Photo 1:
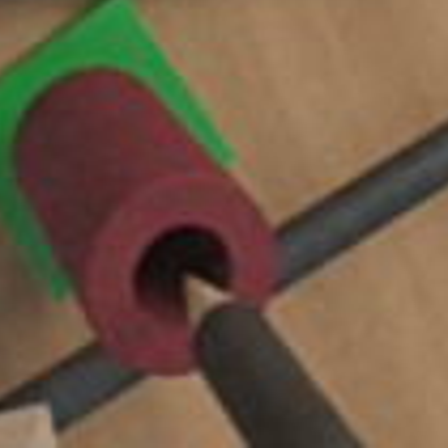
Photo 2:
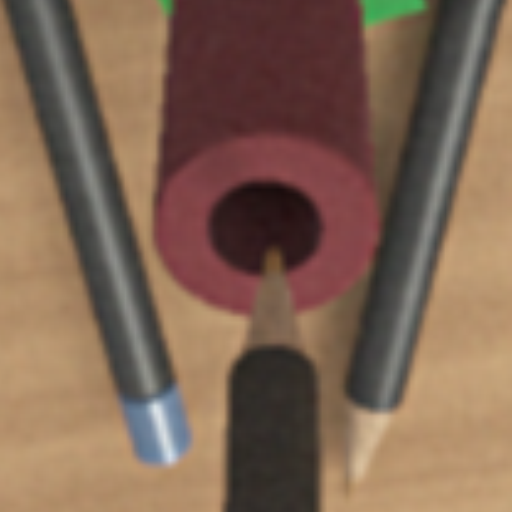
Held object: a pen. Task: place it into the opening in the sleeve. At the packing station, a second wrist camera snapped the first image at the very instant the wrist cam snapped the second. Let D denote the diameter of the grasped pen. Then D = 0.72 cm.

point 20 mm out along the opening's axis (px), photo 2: (264, 387)
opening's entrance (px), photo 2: (265, 228)
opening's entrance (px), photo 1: (183, 276)
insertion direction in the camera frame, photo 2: [0.00, -0.38, 0.92]
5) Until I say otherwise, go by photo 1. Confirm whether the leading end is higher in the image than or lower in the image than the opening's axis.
higher
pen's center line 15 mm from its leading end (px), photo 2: (273, 371)
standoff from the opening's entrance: 3.4 mm
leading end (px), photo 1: (188, 280)
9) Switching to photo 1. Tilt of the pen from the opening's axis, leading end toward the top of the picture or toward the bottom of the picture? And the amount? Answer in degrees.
0°
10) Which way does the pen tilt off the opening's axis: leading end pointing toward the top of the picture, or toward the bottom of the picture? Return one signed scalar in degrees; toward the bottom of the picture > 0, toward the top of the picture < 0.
0
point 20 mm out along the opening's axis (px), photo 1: (234, 349)
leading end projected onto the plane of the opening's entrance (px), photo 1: (180, 269)
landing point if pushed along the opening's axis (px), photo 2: (273, 227)
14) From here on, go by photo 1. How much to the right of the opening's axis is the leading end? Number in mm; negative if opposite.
-0.3
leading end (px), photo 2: (273, 252)
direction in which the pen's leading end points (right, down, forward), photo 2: [0.00, -0.38, 0.93]
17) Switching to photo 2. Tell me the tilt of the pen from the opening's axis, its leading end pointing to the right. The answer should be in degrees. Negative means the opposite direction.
0
